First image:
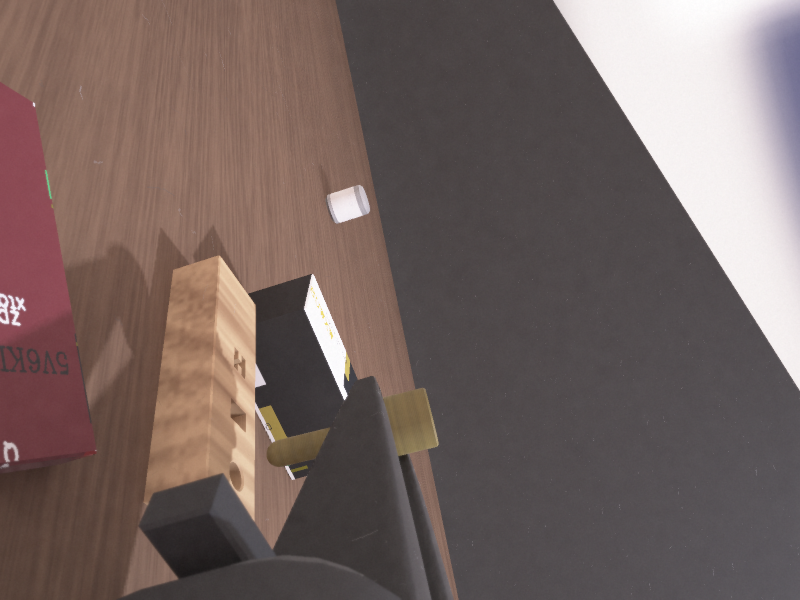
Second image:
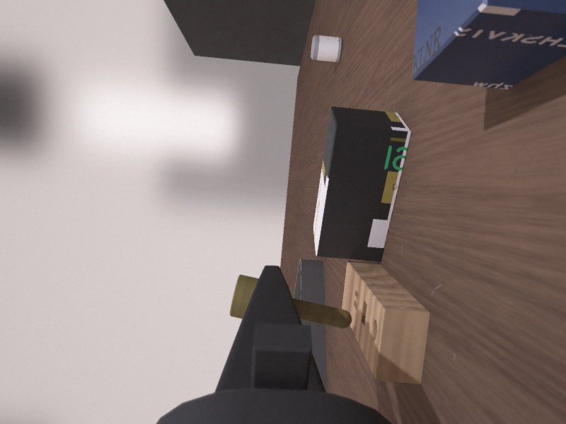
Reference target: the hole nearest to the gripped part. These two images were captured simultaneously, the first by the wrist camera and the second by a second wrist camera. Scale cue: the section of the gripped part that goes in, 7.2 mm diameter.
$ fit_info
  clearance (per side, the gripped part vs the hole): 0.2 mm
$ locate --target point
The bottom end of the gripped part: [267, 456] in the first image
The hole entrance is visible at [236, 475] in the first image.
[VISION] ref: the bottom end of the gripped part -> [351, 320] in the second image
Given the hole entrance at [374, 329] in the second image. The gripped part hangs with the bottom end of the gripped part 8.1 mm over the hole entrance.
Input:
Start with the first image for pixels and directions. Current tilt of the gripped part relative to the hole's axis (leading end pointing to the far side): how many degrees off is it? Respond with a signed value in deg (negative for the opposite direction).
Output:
-7
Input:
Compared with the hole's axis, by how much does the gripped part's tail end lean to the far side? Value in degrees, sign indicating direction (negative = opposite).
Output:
+7
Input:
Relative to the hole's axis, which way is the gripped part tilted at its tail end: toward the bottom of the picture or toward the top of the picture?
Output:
Down
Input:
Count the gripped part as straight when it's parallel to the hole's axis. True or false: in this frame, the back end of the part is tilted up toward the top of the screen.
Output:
False
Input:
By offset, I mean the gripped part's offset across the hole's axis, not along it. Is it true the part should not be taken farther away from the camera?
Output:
Yes
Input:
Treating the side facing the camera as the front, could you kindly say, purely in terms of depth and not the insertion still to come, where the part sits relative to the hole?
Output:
Behind it
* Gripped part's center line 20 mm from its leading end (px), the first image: [338, 439]
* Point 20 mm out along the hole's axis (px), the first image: [306, 455]
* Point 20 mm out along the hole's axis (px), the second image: [321, 325]
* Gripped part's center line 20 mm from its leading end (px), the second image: [300, 309]
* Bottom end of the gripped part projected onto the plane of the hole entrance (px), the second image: [372, 322]
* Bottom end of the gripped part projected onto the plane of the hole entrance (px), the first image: [239, 464]
